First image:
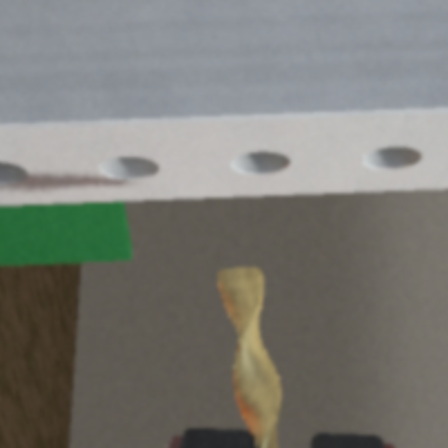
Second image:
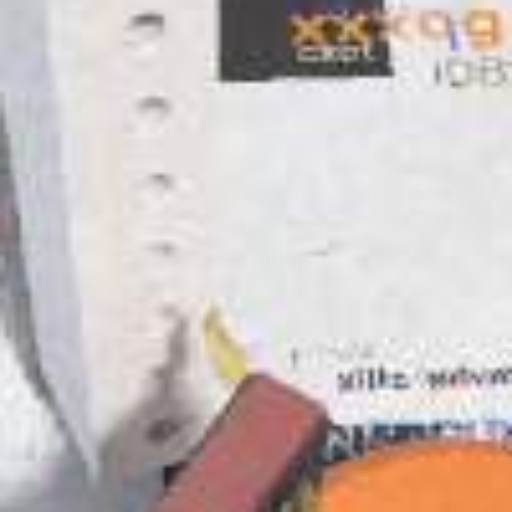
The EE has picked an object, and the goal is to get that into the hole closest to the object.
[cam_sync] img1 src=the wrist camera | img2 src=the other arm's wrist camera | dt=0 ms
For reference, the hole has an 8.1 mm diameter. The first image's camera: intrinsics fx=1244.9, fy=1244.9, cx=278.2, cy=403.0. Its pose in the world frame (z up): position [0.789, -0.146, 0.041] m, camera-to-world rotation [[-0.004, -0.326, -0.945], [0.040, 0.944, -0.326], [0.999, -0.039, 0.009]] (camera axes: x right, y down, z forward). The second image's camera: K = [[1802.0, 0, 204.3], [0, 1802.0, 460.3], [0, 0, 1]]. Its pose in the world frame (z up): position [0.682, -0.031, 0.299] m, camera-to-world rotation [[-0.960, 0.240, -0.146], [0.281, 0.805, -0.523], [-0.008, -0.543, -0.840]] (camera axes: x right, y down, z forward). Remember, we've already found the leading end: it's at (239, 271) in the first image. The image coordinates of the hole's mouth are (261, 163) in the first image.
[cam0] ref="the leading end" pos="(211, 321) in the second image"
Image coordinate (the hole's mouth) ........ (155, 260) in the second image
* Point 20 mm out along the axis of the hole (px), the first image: (266, 299)
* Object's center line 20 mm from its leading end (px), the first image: (260, 404)
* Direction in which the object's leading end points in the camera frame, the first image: [-0.15, -0.95, 0.28]
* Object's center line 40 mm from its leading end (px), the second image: (288, 482)
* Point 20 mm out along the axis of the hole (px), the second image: (198, 340)
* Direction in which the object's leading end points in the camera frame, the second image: [-0.32, -0.73, 0.61]
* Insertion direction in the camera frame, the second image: [-0.40, -0.77, 0.50]
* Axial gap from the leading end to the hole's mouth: 14 mm
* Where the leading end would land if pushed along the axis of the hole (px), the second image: (180, 264)
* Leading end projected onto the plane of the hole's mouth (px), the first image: (236, 177)
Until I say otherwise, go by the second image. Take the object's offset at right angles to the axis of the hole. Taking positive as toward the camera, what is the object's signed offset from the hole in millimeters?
-5 mm
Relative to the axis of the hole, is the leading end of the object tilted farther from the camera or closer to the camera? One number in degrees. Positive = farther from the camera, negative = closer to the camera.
+8
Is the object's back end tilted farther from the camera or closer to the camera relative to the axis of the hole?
Closer
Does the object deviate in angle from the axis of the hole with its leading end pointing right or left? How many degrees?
Right, 3°
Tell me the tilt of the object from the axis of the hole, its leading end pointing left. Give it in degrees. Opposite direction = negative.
-3
